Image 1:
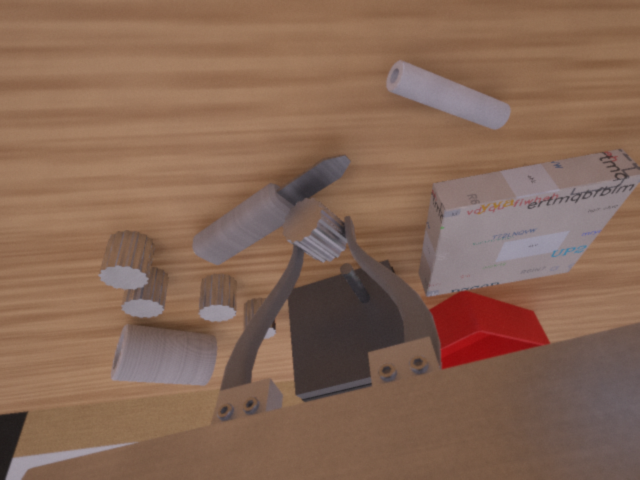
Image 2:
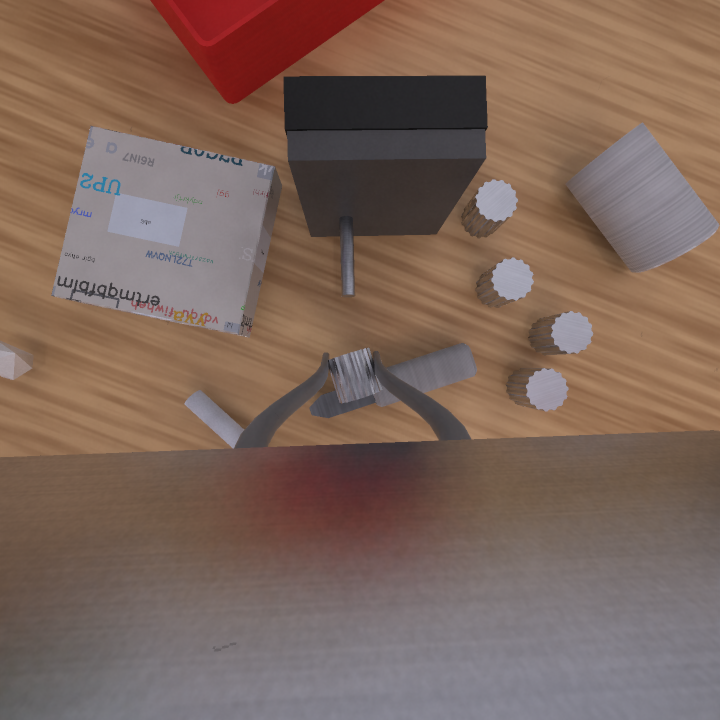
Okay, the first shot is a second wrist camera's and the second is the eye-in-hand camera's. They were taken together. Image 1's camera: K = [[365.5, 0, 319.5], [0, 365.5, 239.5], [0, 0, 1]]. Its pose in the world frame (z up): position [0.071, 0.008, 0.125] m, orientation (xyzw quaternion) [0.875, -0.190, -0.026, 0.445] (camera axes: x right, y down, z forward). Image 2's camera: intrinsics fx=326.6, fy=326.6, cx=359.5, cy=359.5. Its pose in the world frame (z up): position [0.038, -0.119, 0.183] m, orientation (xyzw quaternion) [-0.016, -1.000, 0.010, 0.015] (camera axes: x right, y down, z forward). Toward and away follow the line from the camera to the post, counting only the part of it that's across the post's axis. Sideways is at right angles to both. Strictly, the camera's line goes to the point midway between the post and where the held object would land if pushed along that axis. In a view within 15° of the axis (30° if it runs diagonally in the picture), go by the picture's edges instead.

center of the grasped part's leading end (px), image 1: [330, 241]
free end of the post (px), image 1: [345, 268]
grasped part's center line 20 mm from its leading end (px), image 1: [303, 221]
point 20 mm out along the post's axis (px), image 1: [333, 249]
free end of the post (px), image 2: [348, 296]
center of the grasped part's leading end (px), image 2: [347, 354]
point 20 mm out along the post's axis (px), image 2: [349, 336]
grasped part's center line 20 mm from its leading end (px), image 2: [360, 393]
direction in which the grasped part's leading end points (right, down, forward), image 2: [-0.30, -0.95, 0.01]
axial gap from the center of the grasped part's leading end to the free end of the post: 2.87 cm
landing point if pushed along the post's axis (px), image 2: [346, 295]
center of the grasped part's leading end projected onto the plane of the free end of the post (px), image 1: [348, 269]
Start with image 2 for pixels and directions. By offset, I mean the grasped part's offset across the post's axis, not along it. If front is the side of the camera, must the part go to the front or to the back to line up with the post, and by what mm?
To the back, 1.2 mm.
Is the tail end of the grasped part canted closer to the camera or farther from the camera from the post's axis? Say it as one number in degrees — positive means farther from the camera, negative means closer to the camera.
0
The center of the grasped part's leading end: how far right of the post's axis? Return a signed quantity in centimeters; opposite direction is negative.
-0.12
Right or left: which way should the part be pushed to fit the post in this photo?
It should be pushed to the right.
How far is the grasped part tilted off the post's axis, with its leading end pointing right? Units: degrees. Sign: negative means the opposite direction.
-16
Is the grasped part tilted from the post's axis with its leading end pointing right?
no
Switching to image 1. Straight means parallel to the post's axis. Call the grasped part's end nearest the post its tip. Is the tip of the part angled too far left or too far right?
Too far right
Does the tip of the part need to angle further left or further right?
Further left
